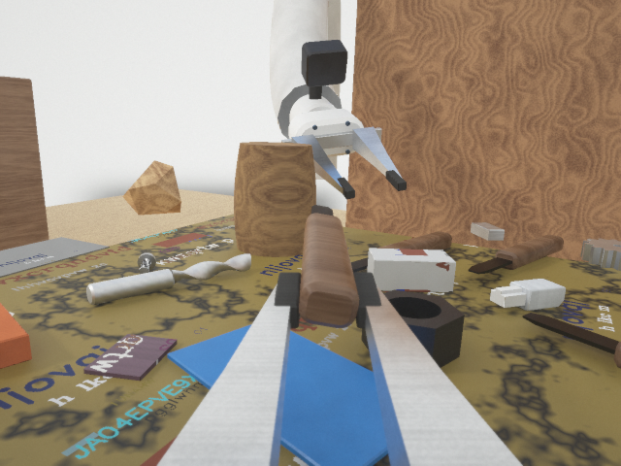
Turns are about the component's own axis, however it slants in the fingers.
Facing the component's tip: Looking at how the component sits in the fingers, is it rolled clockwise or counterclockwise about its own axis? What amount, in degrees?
Counterclockwise, 10 degrees

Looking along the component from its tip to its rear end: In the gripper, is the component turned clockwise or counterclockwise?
Counterclockwise
